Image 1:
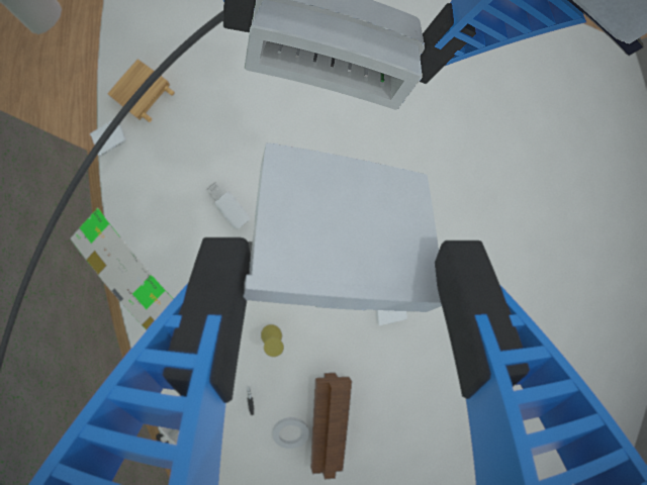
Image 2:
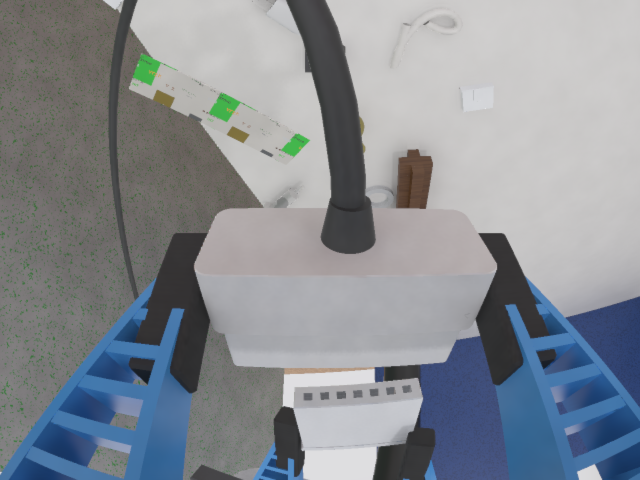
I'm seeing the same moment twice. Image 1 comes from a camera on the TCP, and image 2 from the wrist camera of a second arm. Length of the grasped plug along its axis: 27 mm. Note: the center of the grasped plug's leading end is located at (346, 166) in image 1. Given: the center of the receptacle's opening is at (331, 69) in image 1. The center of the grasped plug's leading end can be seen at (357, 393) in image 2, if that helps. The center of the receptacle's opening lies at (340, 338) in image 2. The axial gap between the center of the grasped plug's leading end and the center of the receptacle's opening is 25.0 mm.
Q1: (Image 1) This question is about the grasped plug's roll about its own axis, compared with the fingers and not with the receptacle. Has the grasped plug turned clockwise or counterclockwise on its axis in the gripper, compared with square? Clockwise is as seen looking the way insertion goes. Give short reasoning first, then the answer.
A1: Across its leading end, its midline runs from (263, 152) to (418, 181)
Square in the fingers, that would run from (263, 166) to (426, 170)
So it's rolled about 16° clockwise
=> Clockwise
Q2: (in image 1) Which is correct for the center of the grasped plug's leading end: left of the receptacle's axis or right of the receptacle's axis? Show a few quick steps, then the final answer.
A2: Leading end at (346, 166), receptacle at (331, 69)
Gap along the axis ≈ 25.0 mm
Pushed straight in, it lands at (353, 79)
Its miss has a component of 22.8 px right
Scale that way ≈ 4.34 px/mm
Offset = 22.8 / 4.34 = 5.3 mm
=> Right
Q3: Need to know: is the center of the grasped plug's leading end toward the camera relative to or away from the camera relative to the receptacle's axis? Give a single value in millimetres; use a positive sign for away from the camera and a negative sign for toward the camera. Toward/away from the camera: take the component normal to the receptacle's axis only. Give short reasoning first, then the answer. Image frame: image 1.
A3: Image 1: leading end at (346, 166), receptacle at (331, 69)
Image 2: leading end at (357, 393), receptacle at (340, 338)
Let g be the gap along the axis, d the offset away from image 1's camera, and s the offset to the right in image 1
s ≈ 5.3 mm
In image 1 it looks 18.1 mm out along the axis: 0.66 g + 0.75 d - 0.04 s = 18.1
In image 2 it looks 14.0 mm out along the axis: 0.61 g - 0.78 d + 0.11 s = 14.0
Solving: g = 25.0 mm, d = 2.4 mm
=> 2.4
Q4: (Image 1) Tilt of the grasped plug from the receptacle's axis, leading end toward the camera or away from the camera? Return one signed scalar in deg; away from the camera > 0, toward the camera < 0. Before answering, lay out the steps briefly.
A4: Leading end at (346, 166)
20 mm back along its center line: (349, 264)
If it were straight, that would be at (337, 266)
The difference has a component of 2.3 px toward the camera
At about 1.68 px/mm, that's 2.3 / 1.68 = 1.4 mm
Its rear end leans asin(1.4 / 20) = 4° that way, so its leading end points away from the camera
=> 4
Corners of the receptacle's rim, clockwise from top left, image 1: (263, 40), (404, 80), (391, 100), (258, 64)
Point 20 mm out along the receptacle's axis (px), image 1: (322, 136)
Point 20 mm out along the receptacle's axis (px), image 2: (336, 388)
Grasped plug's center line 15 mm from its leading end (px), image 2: (357, 421)
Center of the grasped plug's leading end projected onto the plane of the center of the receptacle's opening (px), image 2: (369, 334)
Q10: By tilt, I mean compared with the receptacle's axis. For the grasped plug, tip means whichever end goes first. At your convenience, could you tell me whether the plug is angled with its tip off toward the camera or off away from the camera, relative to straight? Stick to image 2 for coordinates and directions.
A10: Away
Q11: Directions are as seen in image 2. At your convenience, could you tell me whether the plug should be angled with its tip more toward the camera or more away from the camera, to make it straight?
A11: Toward
